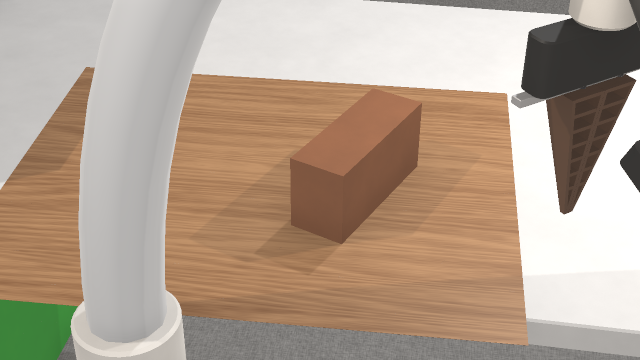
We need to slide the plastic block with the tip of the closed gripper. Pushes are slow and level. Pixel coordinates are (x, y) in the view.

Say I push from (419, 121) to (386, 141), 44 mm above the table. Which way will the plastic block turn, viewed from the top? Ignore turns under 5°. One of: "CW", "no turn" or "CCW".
no turn

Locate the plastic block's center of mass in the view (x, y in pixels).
(358, 162)
